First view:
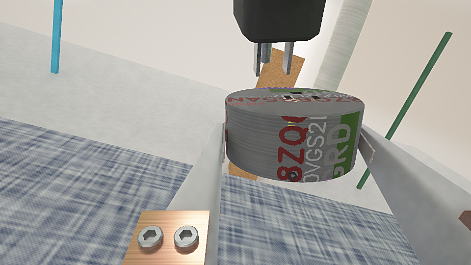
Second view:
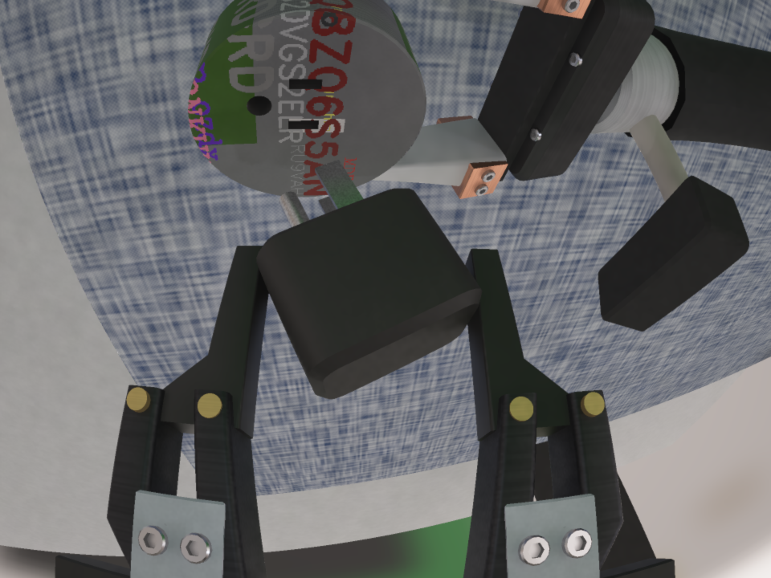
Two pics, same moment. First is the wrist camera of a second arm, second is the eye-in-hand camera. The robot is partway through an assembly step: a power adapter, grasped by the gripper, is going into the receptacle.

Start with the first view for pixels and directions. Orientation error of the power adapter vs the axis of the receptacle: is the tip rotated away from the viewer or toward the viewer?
Away
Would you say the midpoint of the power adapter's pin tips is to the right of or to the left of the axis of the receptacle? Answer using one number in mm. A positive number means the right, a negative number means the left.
-14.5
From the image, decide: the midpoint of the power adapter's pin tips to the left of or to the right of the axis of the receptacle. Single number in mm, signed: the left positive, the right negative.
14.5
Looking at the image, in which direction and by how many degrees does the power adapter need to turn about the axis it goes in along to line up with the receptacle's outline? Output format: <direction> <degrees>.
clockwise 7
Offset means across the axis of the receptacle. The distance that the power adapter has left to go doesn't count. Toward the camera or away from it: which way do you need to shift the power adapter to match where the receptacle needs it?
Away
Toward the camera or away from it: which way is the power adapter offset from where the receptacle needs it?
Toward
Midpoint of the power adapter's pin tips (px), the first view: (268, 67)
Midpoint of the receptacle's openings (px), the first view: (299, 95)
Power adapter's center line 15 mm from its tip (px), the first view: (271, 32)
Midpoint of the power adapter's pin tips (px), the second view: (308, 188)
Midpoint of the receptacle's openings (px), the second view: (283, 105)
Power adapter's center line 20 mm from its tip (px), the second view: (342, 249)
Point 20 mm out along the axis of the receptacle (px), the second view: (281, 161)
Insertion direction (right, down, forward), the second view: [-0.13, -0.88, 0.46]
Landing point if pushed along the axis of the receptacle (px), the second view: (307, 152)
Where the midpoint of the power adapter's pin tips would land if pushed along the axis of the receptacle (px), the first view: (267, 97)
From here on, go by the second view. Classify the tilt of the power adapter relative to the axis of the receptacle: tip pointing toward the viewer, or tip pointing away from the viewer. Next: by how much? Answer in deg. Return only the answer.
1 degree toward
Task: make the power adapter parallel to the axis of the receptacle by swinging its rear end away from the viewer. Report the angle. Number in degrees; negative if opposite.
-1
